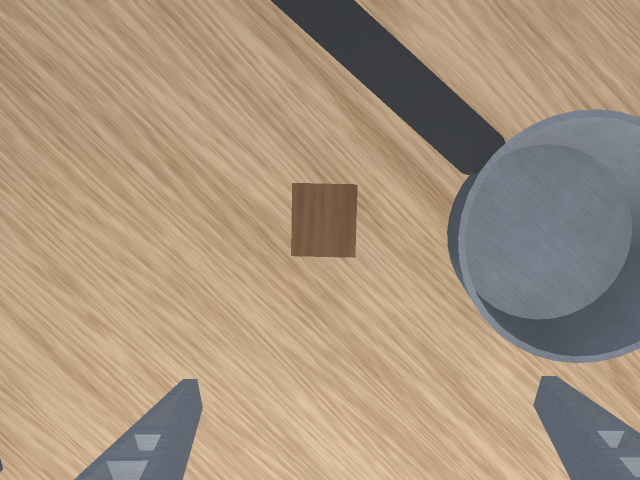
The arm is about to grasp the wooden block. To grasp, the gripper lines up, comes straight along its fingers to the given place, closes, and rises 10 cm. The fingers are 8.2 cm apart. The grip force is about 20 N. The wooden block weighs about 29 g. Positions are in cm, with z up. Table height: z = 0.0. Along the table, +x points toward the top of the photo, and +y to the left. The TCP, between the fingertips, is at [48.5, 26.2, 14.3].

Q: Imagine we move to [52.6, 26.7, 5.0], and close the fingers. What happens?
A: The fingers miss it, and close on air.
